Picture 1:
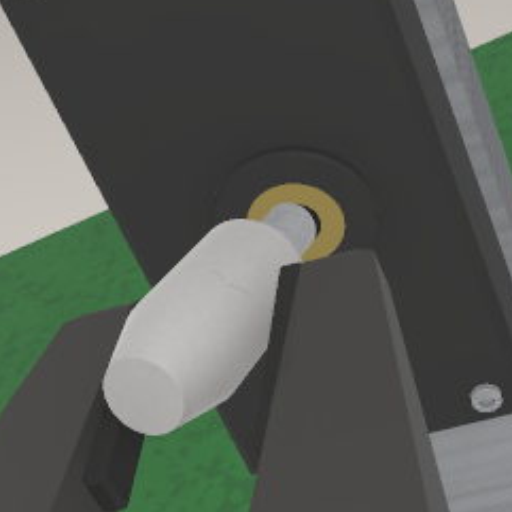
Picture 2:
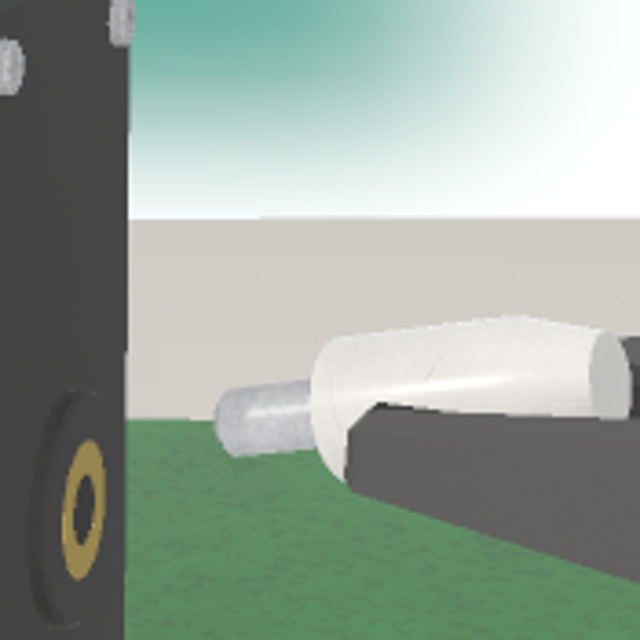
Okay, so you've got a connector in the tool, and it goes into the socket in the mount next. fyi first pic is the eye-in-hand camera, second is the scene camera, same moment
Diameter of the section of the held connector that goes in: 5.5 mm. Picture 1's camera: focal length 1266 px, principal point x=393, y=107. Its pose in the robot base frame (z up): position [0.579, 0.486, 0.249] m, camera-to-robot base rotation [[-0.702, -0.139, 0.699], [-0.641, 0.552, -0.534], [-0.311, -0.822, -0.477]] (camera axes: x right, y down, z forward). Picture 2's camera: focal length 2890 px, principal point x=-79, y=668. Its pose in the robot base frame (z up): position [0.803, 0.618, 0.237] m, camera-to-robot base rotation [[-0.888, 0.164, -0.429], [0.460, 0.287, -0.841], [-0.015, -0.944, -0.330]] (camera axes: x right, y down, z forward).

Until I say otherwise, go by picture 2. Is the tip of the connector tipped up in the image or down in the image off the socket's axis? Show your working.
Tip at x=226, y=423
30 mm back along its center line: x=571, y=385
If it were straight, that would be at x=603, y=451
The difference has a component of 60.1 px up in the image
At about 13.25 px/mm, that's 60.1 / 13.25 = 4.5 mm
Its back end leans asin(4.5 / 30) = 9° that way, so its tip points down in the image
Final answer: Down
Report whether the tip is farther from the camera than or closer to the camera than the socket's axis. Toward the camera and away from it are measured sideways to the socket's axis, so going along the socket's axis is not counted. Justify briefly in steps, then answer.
Picture 2: tip at x=226, y=423, socket at x=83, y=510
Picture 1: tip at x=294, y=223, socket at x=295, y=224
Let g be the gap along the axis, d the offset away from picture 2's camera, and s the offset downward in picture 2
s ≈ -7.9 mm
In picture 2 it looks 10.8 mm out along the axis: 0.96 g + 0.29 d + 0.01 s = 10.8
In picture 1 it looks -0.2 mm across the axis (right is positive): 0.98 d + 0.17 s = -0.2
Solving: g = 11.0 mm, d = 1.2 mm
Final answer: Farther
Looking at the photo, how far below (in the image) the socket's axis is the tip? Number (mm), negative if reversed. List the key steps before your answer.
Tip at x=226, y=423, socket at x=83, y=510
Gap along the axis ≈ 10.9 mm
Pushed straight in, it lands at x=96, y=413
Its miss has a component of 97.2 px up in the image
Scale that way ≈ 12.24 px/mm
Offset = 97.2 / 12.24 = 7.9 mm
Final answer: -7.9
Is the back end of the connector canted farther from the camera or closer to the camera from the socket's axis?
Closer
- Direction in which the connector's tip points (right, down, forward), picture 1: [0.31, -0.35, 0.88]
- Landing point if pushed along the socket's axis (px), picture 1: x=301, y=166
